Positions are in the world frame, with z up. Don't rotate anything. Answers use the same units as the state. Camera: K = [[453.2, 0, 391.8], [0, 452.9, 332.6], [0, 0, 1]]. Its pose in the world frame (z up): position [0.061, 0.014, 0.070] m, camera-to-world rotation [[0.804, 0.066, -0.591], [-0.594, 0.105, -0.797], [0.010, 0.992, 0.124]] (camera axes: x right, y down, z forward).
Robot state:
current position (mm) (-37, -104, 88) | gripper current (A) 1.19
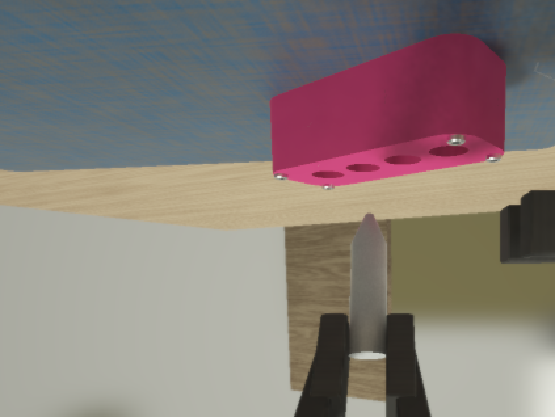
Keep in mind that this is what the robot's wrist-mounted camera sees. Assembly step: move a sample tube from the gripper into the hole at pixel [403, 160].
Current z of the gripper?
88 mm
